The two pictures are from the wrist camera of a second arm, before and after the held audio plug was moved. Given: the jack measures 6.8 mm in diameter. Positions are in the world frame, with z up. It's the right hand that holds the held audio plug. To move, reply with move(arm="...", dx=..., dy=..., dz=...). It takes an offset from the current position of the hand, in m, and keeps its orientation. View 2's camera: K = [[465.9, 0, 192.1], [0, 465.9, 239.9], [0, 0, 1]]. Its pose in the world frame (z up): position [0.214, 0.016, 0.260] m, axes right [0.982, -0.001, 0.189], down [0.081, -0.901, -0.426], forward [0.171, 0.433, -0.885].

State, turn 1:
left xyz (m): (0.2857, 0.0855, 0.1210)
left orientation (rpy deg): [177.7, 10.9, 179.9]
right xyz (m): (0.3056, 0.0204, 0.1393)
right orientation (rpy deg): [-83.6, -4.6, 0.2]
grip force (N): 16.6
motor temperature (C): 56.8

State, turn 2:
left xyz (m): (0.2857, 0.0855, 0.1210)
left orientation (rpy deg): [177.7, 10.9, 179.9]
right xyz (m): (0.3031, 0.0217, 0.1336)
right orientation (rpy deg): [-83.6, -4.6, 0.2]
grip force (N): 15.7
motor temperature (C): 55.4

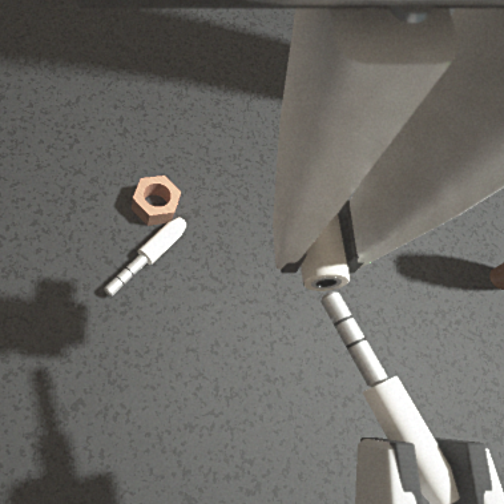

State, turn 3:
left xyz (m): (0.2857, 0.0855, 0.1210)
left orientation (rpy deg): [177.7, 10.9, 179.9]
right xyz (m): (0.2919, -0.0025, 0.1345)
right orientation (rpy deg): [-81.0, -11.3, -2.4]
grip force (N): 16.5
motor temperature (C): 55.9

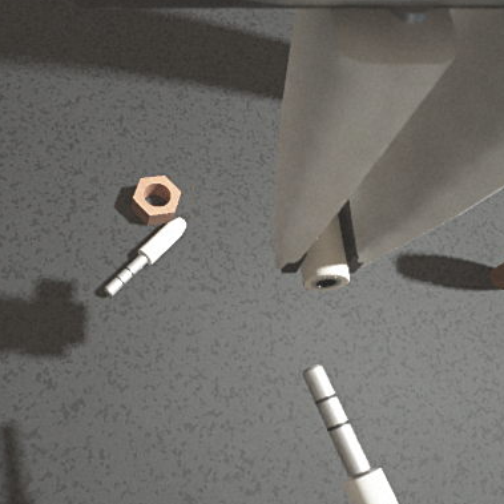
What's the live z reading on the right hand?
0.1345

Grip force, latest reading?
16.5 N

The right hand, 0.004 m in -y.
move(arm="right", dx=0.0000, dy=-0.0040, dz=0.0000)
